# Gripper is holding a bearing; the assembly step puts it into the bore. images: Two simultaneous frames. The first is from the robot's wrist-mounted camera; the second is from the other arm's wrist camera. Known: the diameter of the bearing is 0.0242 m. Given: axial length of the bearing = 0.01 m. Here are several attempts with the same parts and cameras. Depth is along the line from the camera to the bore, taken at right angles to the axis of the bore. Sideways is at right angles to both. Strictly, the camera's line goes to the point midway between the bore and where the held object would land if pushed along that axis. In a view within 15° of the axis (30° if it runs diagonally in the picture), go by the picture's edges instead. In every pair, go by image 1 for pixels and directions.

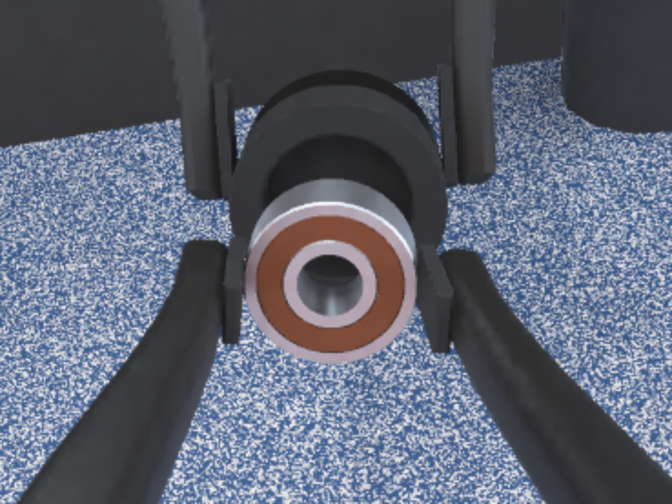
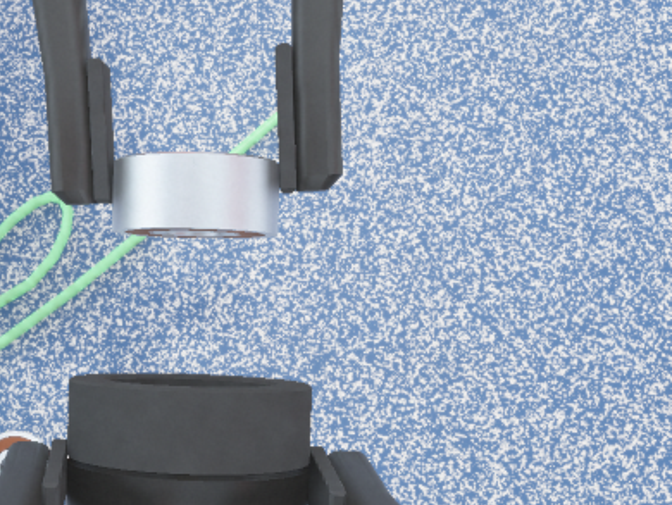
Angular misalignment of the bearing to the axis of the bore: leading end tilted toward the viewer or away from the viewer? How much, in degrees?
0.0°
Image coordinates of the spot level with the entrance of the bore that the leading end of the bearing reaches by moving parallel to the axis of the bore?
[337, 208]

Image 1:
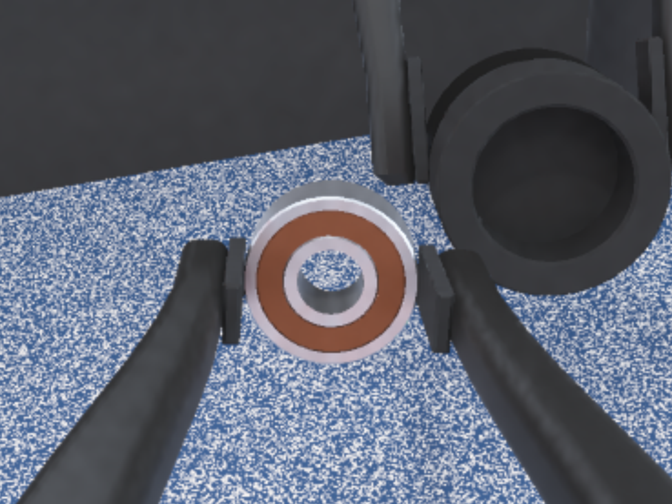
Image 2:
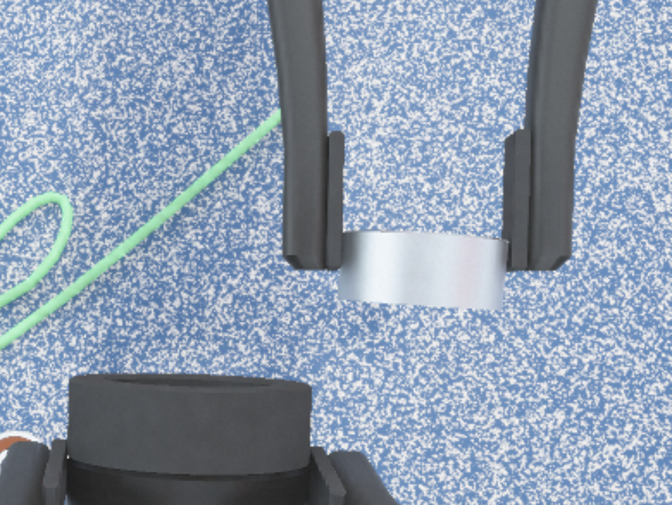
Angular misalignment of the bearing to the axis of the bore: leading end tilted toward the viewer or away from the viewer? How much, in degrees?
2.2° away
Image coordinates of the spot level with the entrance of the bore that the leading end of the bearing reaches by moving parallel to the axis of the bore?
[329, 236]

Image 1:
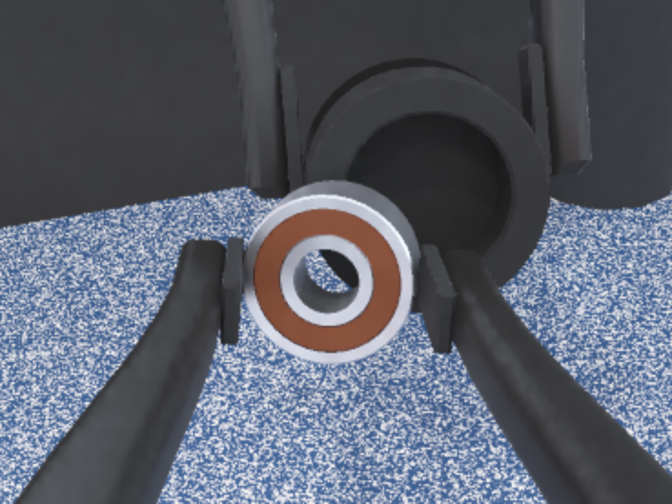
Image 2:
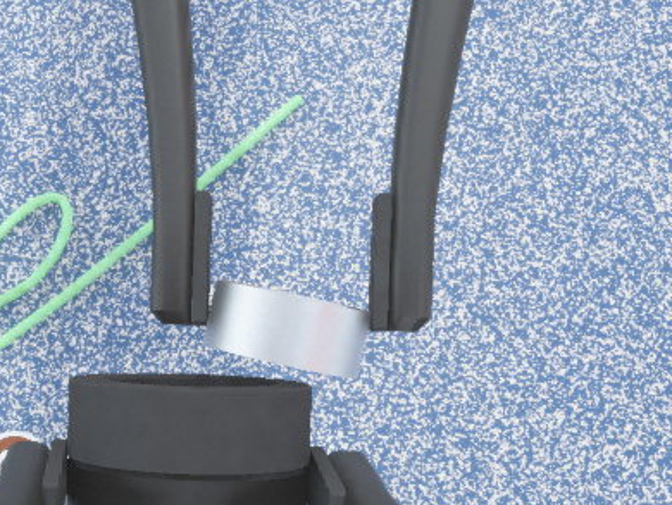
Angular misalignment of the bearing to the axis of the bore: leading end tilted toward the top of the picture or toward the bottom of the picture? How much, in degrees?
0.4° down
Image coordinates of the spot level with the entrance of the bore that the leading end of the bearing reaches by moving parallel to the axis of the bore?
[335, 256]
